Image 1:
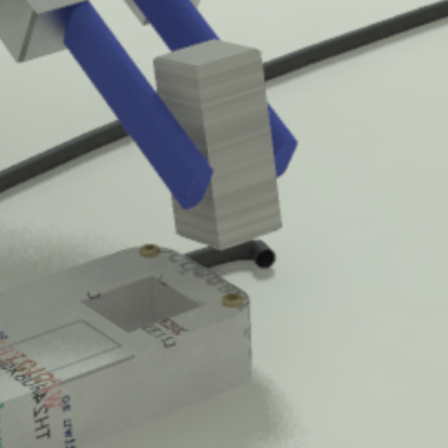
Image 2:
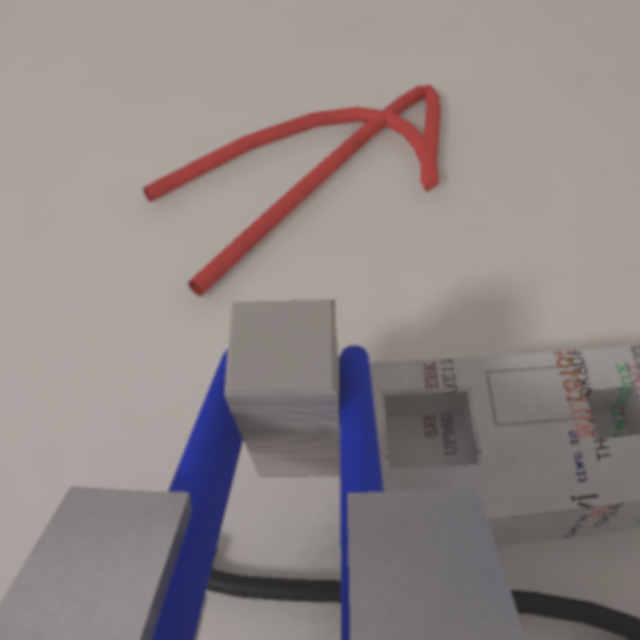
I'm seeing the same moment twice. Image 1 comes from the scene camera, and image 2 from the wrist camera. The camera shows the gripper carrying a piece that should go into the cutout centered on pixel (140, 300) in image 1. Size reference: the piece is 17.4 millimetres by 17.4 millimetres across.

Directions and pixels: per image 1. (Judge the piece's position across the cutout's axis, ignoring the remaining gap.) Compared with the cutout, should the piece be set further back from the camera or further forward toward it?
Further forward
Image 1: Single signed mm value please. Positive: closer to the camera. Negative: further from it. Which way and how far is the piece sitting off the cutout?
-20.7
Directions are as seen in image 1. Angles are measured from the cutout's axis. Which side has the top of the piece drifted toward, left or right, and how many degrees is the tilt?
Left, 4.9°
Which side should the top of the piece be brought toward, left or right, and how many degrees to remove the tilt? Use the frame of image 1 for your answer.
Right, 4.9°
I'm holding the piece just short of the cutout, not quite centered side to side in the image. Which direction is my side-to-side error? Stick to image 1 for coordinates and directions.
Rightward.
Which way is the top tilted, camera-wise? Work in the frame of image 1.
Away from the camera.
